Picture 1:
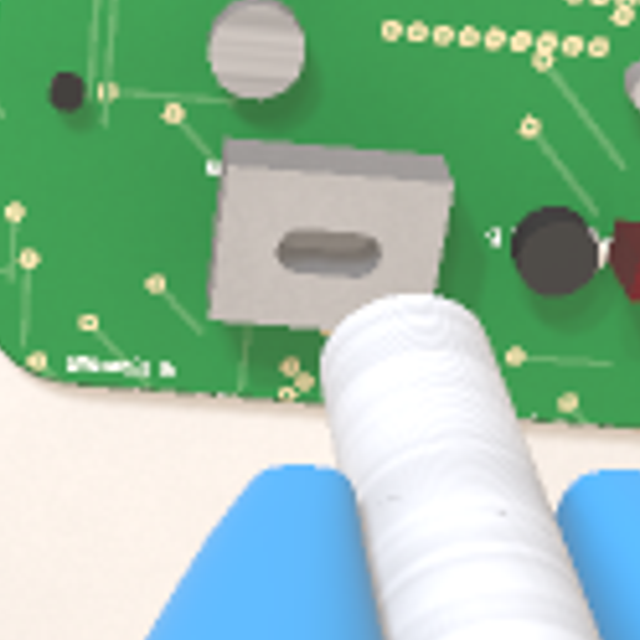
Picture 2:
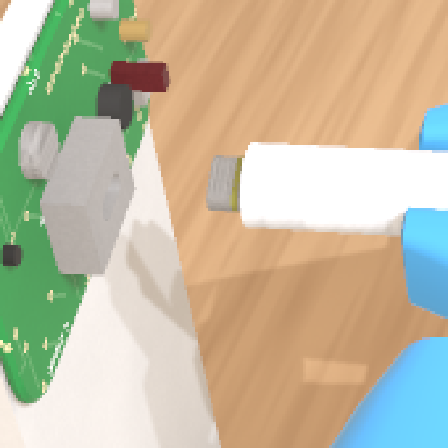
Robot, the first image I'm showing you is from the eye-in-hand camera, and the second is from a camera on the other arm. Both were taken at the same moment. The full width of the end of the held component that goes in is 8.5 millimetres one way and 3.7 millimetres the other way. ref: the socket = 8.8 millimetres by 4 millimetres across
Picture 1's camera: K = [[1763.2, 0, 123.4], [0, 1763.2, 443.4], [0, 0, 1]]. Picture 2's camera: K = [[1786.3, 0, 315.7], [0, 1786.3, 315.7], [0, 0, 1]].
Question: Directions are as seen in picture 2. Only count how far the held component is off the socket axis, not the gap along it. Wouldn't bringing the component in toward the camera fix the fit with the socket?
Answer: Yes
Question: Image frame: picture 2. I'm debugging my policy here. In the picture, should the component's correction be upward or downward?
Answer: Downward
